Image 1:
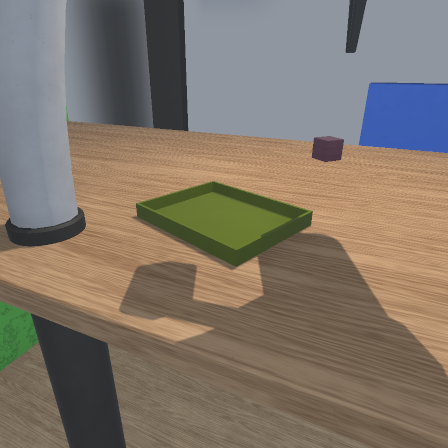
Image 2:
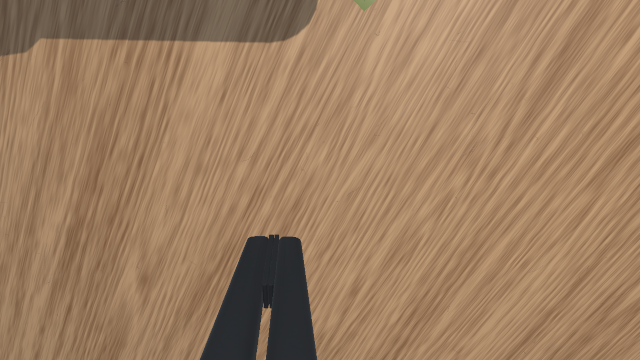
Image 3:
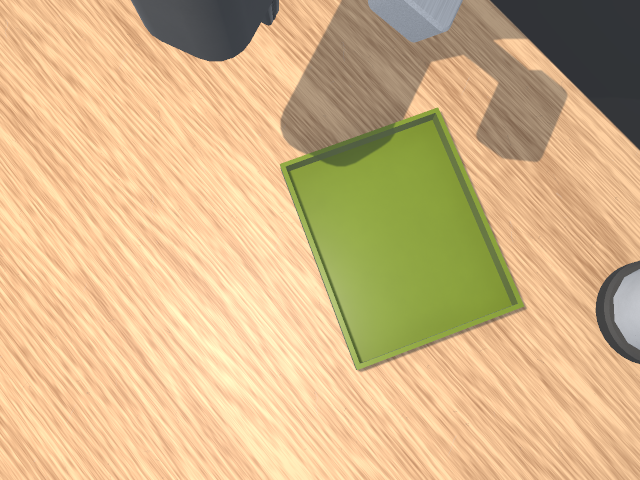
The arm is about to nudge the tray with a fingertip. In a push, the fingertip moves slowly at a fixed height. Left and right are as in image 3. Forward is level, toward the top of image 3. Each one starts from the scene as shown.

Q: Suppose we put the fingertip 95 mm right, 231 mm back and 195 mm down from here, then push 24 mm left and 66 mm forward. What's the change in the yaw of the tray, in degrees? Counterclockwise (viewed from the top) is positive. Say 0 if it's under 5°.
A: -10

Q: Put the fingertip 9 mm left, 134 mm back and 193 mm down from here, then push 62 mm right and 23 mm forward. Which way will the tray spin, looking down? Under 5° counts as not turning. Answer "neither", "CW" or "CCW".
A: neither

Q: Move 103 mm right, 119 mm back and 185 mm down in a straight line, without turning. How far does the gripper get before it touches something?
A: All the way
